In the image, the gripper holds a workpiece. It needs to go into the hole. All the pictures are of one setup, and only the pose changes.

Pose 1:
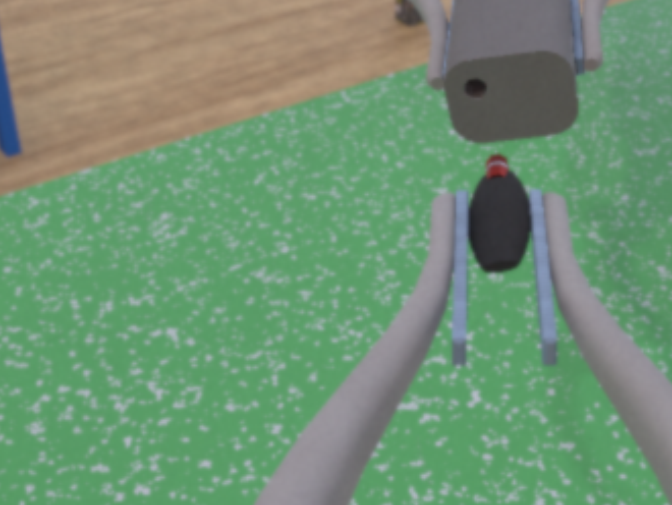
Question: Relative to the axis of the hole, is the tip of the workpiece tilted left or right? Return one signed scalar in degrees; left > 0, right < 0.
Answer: 2
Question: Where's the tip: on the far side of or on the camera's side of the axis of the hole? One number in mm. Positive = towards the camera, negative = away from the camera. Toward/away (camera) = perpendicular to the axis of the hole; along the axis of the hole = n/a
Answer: 1.1
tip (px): (497, 163)

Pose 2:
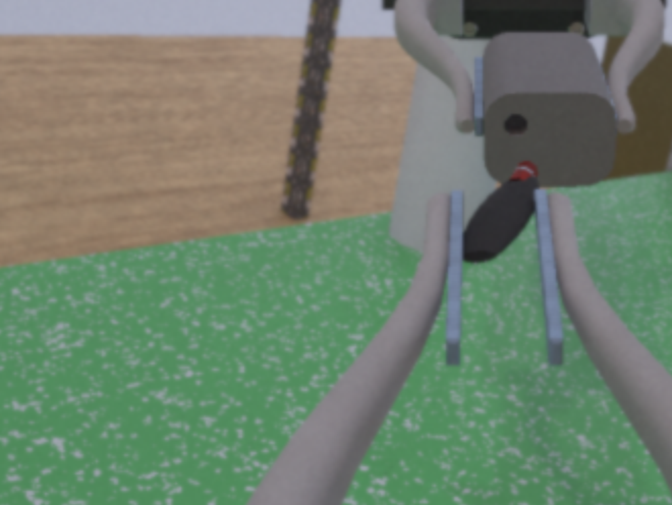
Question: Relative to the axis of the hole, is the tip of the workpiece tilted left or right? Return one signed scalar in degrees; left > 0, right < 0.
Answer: -15
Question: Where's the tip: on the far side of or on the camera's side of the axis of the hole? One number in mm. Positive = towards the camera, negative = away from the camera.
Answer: -0.5
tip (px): (527, 170)

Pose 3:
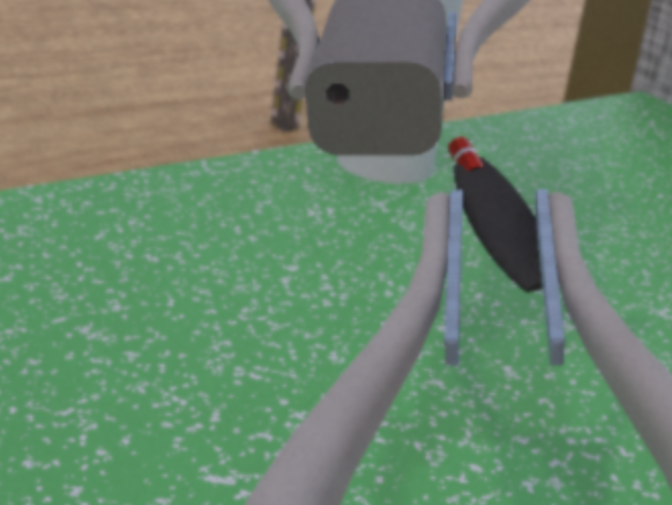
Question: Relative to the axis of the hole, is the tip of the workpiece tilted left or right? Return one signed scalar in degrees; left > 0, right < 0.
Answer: 27
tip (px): (457, 144)

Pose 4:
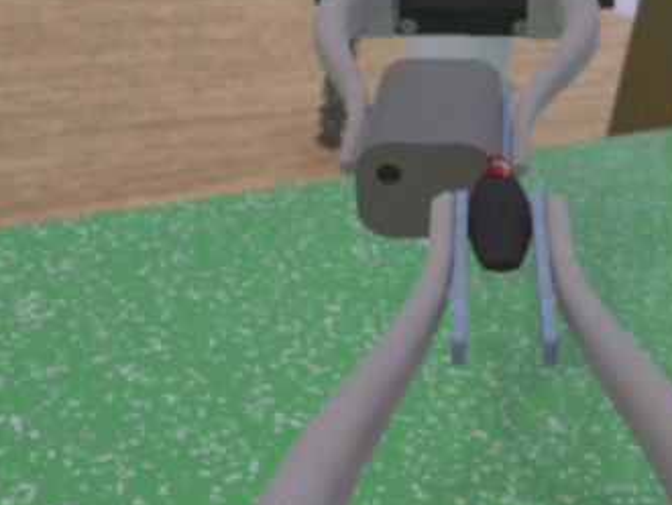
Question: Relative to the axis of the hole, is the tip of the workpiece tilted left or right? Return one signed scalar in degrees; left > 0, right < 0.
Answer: 3
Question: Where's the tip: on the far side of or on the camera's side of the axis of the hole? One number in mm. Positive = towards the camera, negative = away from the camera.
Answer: 7.0
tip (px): (497, 163)

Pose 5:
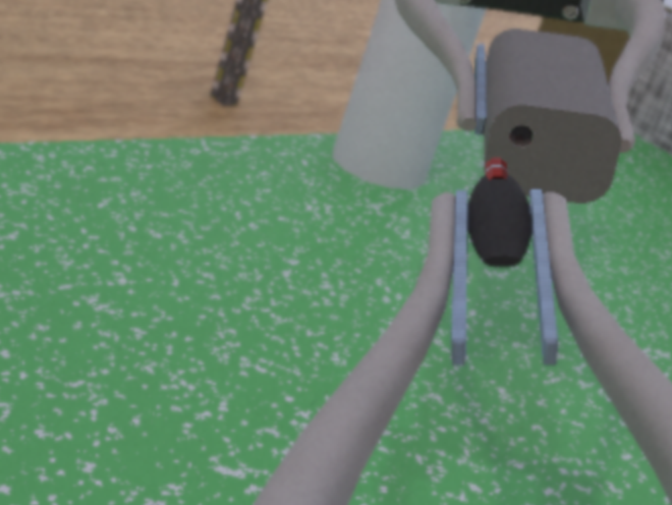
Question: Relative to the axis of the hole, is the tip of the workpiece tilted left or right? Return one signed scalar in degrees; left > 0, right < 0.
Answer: 1
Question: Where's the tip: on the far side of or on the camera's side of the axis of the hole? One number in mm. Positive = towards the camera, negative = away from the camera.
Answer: 3.7
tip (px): (496, 167)

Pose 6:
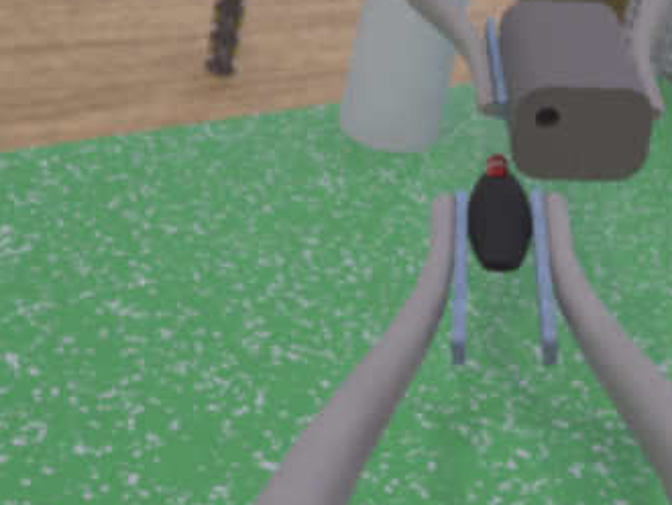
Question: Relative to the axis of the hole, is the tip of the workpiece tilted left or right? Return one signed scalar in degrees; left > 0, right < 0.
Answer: -2
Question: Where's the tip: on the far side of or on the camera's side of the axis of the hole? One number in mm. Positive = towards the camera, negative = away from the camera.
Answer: -2.1
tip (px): (497, 163)

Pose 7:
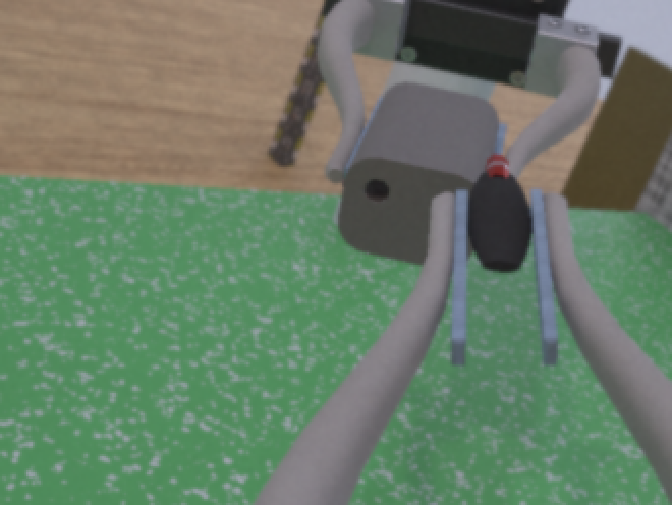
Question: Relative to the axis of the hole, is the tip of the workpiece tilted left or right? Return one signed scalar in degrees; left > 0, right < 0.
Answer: 6
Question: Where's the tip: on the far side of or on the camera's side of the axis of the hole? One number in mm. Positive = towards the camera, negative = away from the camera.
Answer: 12.5
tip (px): (497, 163)

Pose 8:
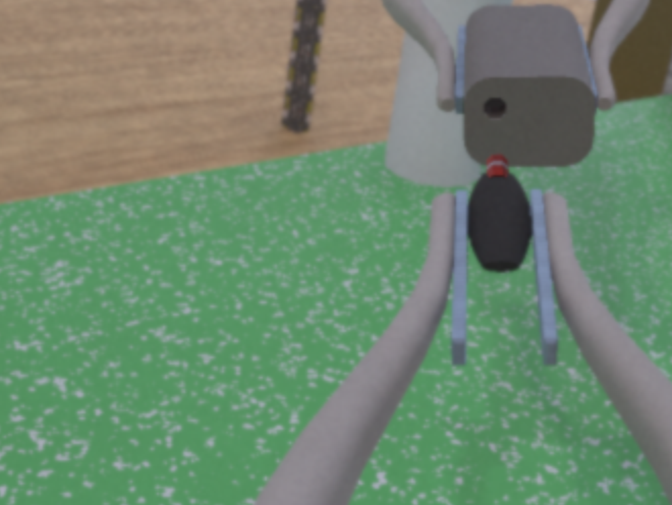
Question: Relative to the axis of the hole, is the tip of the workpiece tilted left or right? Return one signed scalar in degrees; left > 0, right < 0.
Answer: 0
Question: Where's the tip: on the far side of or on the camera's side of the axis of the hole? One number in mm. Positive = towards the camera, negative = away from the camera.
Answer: 0.0
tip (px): (497, 163)
